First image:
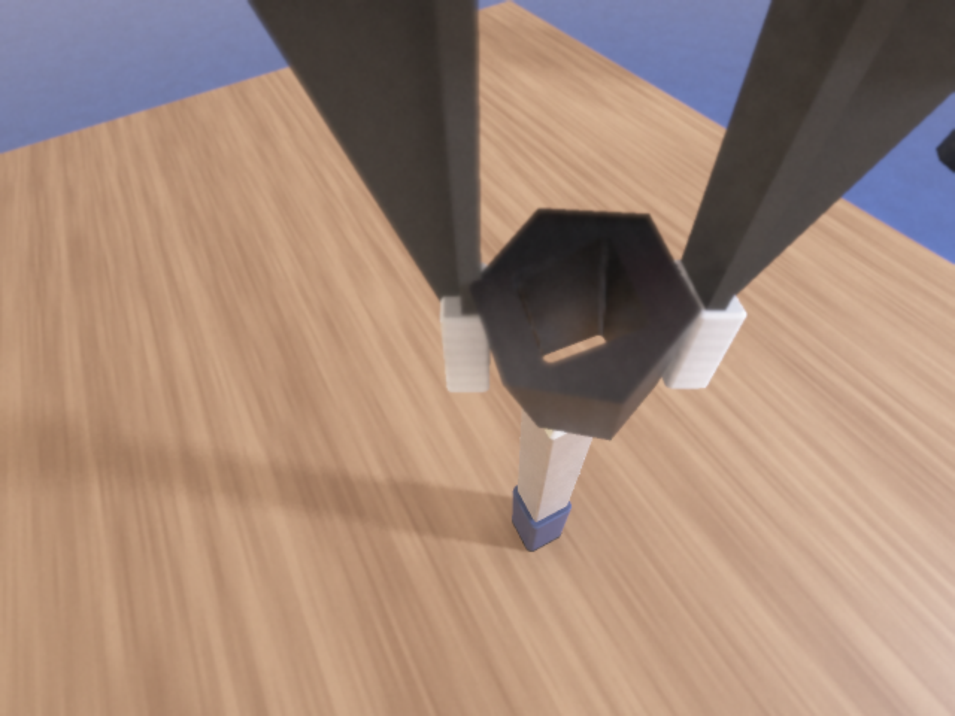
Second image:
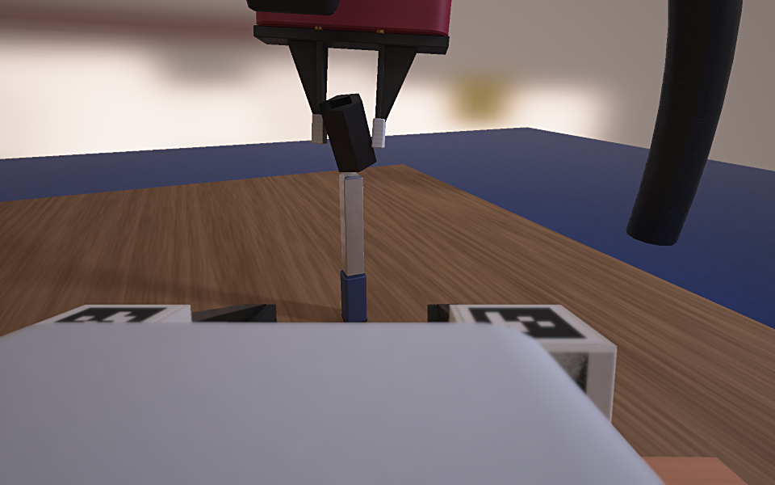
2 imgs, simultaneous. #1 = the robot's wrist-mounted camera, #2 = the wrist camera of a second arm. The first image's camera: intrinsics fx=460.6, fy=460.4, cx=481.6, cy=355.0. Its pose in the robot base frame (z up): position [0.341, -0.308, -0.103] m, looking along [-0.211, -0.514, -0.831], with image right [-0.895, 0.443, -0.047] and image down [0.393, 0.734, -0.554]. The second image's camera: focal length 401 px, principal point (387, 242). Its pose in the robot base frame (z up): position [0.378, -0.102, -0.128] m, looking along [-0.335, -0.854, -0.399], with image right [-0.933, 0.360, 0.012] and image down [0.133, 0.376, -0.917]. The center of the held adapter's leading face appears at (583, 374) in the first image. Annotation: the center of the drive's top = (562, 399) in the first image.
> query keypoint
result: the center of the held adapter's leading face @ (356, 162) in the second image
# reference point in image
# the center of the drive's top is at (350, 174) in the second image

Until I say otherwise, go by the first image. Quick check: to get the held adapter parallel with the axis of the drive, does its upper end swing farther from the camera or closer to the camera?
Farther
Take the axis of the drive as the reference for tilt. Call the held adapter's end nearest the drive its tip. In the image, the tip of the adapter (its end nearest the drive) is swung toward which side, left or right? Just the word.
right
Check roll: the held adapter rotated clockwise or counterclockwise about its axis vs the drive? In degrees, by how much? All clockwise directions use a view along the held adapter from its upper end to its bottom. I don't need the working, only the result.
Clockwise, 11°
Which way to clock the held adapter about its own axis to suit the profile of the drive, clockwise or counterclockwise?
Counterclockwise
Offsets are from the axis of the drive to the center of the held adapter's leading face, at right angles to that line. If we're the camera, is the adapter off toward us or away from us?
away from us
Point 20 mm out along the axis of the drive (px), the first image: (573, 345)
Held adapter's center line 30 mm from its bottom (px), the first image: (579, 322)
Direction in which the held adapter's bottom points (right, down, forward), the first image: [0.22, 0.28, 0.93]
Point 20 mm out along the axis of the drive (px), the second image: (349, 142)
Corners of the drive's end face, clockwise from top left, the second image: (340, 173), (356, 171), (361, 175), (344, 176)
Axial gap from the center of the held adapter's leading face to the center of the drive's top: 7 mm
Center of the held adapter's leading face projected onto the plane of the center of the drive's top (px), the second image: (356, 173)
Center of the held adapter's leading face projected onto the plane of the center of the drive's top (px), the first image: (578, 392)
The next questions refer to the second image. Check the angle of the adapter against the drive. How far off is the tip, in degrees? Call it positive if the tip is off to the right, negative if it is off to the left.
+13°
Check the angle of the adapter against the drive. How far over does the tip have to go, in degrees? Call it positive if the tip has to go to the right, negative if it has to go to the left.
-13°
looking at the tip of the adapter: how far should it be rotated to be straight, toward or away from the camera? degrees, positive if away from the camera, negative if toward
-15°
